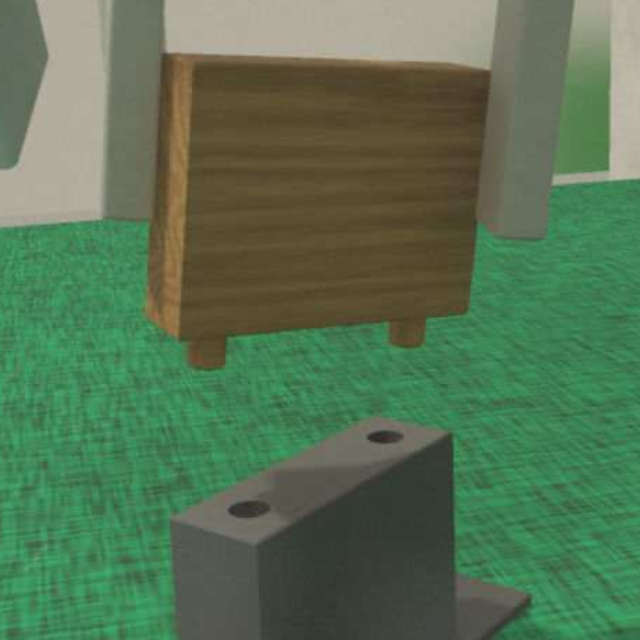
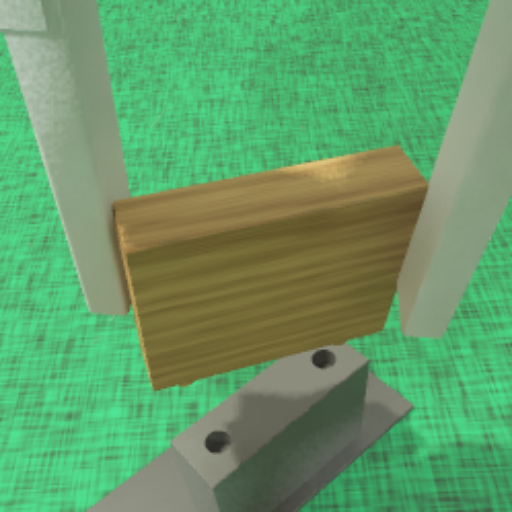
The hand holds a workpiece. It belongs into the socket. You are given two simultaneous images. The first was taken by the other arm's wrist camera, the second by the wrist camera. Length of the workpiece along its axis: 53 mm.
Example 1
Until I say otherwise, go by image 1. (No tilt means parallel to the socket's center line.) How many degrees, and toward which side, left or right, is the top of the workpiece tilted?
7 degrees, right
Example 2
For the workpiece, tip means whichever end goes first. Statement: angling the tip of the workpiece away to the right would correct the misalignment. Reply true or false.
true
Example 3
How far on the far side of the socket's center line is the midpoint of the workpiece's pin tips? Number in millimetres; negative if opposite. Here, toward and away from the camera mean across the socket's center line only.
-2.5
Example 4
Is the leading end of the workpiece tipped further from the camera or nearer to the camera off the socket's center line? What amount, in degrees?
1° further
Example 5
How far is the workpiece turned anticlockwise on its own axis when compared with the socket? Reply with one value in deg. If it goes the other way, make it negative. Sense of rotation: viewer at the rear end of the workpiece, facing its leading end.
-22
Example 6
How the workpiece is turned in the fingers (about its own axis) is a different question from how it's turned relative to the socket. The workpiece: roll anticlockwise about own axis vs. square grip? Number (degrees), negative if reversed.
+23
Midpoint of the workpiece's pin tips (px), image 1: (310, 354)
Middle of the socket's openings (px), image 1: (322, 470)
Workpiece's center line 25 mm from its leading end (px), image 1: (321, 221)
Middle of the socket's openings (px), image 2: (273, 398)
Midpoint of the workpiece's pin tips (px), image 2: (261, 355)
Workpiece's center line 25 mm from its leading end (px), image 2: (266, 292)
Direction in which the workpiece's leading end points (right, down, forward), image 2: [-0.02, 0.58, 0.82]
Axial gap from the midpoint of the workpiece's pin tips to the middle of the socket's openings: 23.8 mm
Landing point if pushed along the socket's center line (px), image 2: (267, 405)
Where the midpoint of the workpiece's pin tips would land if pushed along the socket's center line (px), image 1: (315, 476)
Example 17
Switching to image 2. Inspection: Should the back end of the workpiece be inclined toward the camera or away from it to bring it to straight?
The back end should be inclined 3° away from the camera.
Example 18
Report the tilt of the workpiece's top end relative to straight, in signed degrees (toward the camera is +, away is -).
+3°
